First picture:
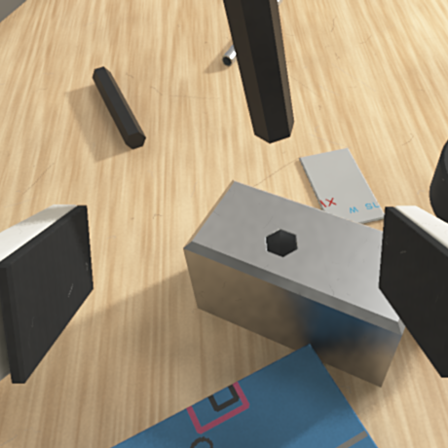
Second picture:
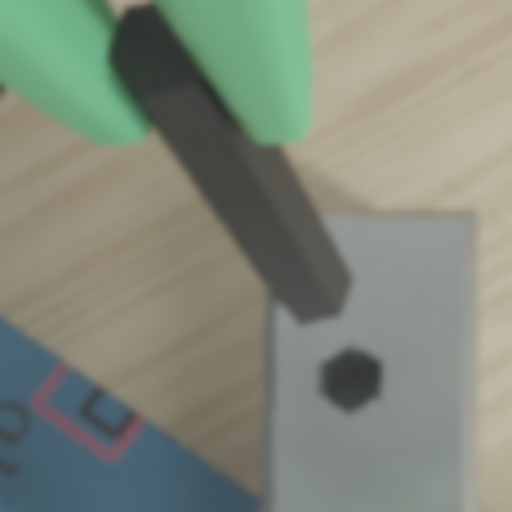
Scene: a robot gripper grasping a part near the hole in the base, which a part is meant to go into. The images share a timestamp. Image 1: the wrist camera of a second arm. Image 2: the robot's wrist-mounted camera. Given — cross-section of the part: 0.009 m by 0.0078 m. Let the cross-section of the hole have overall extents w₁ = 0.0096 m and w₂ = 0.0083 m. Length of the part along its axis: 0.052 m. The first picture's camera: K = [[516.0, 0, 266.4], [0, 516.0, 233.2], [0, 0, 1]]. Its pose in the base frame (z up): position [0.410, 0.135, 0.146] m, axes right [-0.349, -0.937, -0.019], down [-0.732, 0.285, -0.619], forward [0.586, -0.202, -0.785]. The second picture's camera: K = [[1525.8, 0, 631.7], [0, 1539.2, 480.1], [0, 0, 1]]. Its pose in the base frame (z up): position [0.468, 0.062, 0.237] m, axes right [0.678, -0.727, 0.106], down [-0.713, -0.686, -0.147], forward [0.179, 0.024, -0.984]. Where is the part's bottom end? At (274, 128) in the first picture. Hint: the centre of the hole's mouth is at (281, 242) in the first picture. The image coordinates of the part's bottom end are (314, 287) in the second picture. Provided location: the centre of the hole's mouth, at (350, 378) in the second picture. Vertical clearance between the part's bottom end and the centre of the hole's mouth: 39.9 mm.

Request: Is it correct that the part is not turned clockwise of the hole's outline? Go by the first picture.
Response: No

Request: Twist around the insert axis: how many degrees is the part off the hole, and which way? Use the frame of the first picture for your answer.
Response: 17°, clockwise

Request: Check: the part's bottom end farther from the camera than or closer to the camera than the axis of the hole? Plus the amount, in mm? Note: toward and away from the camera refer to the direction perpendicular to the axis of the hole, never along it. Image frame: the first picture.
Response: closer, 0.3 mm

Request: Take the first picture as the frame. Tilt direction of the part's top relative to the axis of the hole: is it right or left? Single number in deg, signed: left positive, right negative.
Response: +7

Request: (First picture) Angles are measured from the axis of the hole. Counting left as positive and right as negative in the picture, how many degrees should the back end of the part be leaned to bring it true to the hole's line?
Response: -7°

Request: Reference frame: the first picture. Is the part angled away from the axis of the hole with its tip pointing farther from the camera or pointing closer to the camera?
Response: farther

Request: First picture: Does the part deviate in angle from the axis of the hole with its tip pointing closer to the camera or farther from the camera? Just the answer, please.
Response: farther

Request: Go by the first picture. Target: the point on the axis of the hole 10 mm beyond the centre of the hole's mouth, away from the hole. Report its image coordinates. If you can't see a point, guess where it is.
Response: (281, 218)

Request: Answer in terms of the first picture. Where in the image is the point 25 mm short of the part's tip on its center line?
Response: (254, 22)

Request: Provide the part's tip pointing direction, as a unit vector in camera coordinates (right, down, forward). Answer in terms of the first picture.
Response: [0.15, 0.55, 0.82]

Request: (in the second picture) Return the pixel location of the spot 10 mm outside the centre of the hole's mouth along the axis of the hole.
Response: (344, 362)

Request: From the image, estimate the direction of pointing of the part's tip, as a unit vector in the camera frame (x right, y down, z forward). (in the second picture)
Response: [0.02, 0.23, 0.97]

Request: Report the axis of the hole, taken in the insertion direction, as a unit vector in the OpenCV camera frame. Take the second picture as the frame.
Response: [-0.11, 0.15, 0.98]

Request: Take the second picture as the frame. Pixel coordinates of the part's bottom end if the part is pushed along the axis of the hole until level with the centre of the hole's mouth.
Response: (343, 368)

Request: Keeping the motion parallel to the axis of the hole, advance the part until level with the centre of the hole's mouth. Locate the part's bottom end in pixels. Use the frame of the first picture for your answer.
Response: (275, 243)

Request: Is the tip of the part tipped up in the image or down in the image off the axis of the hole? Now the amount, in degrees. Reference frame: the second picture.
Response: down, 5 deg

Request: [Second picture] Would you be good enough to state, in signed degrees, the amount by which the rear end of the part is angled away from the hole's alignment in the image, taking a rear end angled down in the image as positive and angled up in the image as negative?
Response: -5°
